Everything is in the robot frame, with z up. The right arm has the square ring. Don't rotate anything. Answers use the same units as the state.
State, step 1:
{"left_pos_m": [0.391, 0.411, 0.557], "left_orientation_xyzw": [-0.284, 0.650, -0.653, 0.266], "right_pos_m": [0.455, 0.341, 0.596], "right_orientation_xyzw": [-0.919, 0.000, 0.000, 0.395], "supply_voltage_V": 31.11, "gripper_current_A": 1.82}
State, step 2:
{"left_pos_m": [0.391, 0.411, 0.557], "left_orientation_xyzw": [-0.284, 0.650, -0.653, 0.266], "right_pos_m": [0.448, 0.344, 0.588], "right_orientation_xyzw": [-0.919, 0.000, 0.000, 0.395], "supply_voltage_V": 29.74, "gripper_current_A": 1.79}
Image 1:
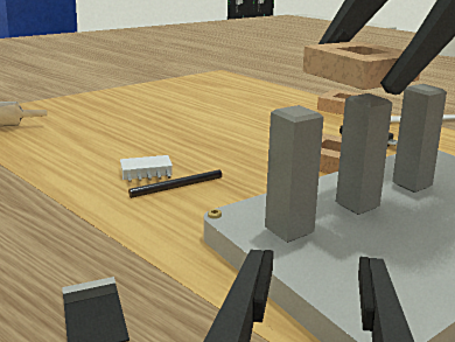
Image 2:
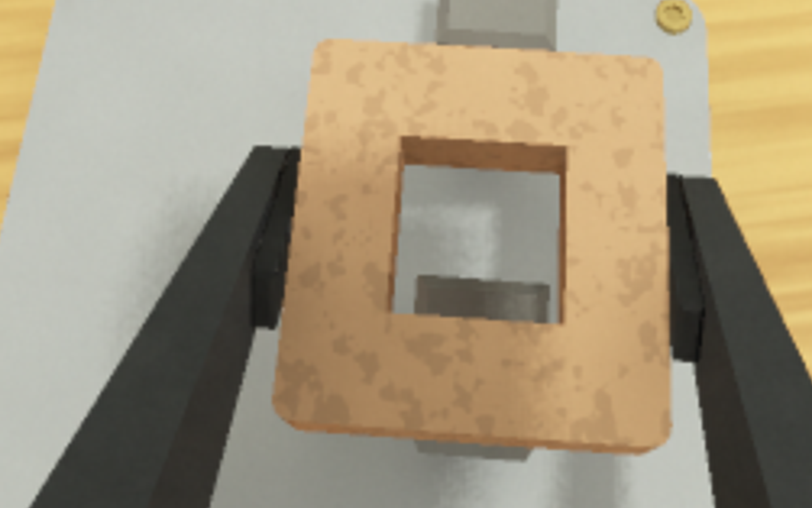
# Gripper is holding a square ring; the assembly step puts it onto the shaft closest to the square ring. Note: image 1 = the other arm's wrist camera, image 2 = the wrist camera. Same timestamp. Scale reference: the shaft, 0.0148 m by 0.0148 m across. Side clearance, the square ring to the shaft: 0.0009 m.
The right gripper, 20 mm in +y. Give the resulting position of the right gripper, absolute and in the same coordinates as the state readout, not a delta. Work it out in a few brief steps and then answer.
Now at [0.448, 0.344, 0.588]
Move by [0.000, 0.020, 0.000]
x: 0.448 + 0.000 = 0.448
y: 0.344 + 0.020 = 0.364
z: 0.588 + 0.000 = 0.588
So: [0.448, 0.364, 0.588]
